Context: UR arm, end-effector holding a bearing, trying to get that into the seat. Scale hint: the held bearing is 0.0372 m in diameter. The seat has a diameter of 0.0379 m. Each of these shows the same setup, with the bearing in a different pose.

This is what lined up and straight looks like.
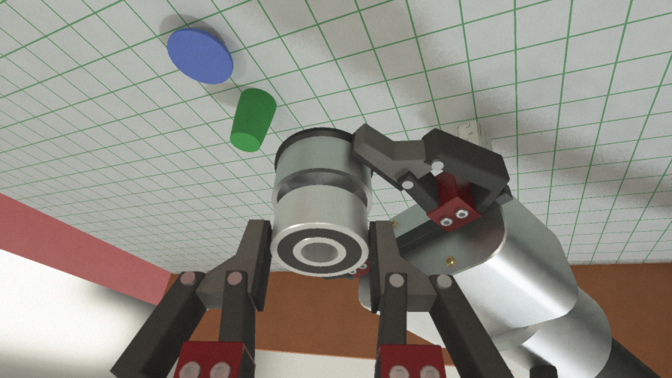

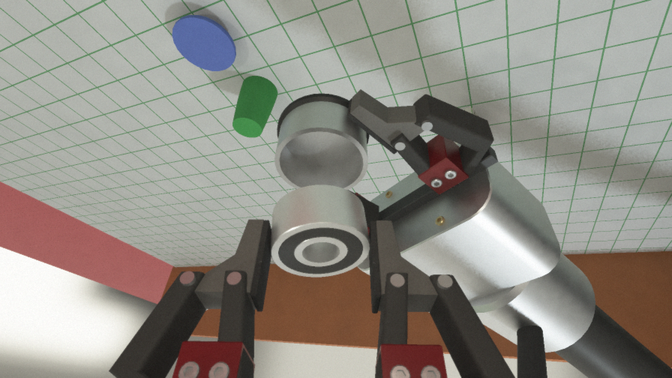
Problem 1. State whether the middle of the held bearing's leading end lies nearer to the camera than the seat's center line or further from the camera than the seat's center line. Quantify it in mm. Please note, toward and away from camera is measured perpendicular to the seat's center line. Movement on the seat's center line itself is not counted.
Further, 2 mm

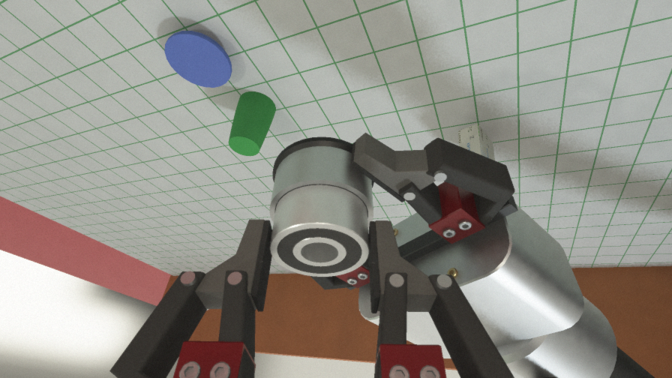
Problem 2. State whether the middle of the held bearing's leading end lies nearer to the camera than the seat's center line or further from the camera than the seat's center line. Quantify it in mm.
0 mm

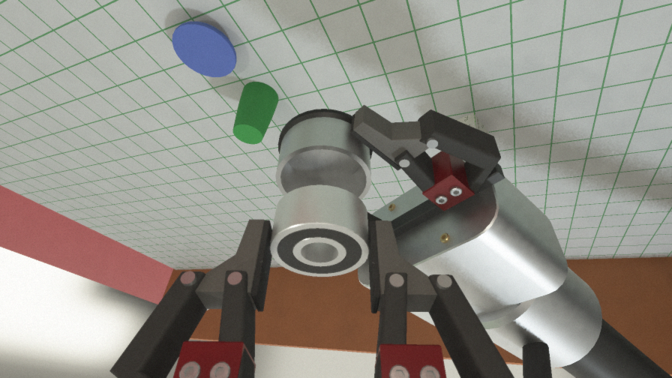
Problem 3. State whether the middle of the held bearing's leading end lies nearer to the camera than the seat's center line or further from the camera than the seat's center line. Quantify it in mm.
0 mm

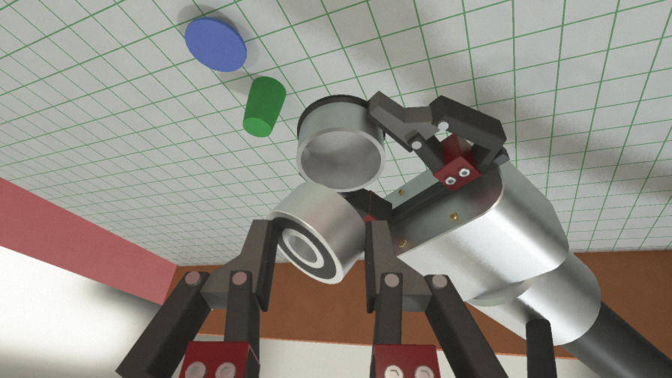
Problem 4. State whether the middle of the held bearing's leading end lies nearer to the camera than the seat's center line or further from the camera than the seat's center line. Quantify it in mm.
Nearer, 2 mm

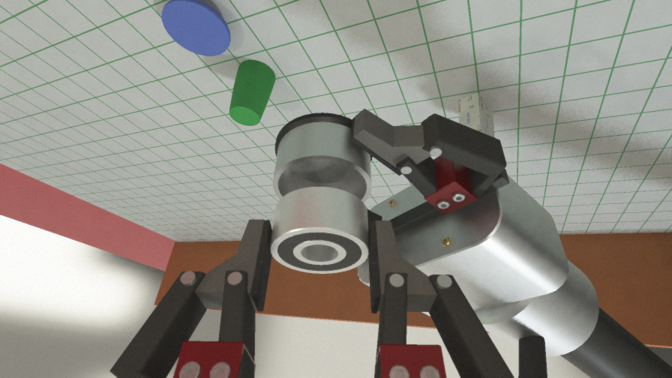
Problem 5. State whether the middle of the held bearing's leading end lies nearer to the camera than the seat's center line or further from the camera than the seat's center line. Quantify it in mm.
0 mm

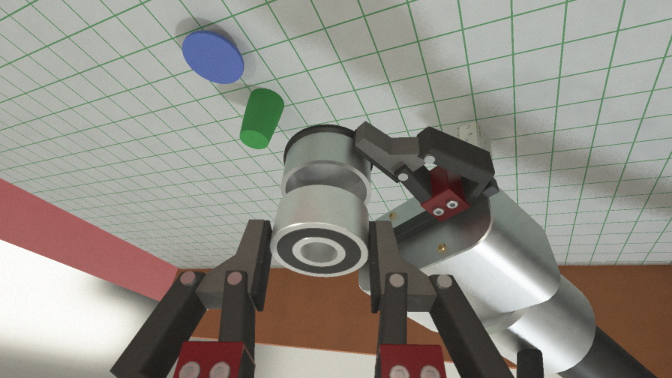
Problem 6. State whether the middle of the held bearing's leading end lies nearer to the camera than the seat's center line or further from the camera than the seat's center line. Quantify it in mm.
Nearer, 10 mm

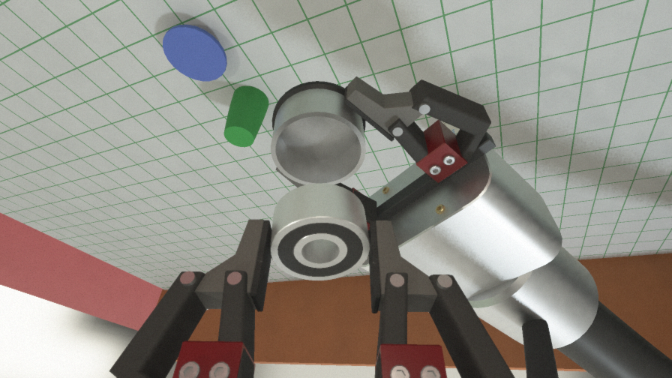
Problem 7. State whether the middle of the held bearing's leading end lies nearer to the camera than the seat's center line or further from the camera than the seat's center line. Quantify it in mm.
Further, 11 mm
